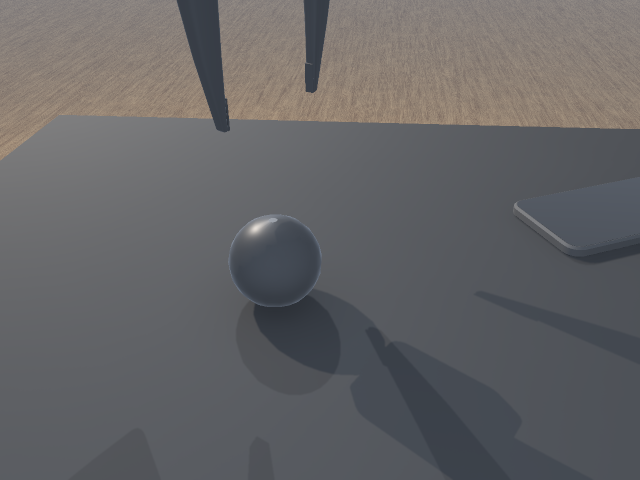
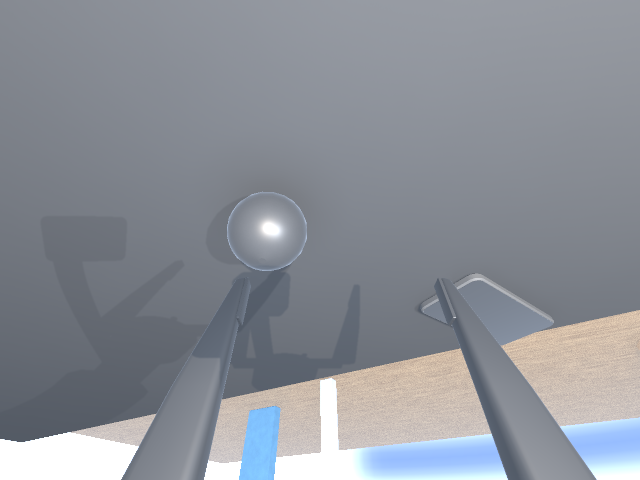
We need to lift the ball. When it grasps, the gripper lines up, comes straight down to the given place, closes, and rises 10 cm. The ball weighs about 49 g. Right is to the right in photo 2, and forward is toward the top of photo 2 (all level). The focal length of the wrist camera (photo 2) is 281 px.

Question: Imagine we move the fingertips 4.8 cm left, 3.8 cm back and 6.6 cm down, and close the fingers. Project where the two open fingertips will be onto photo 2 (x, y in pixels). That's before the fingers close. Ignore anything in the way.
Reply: (206, 238) and (321, 238)

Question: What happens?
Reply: It's held firmly, and lifts cleanly.
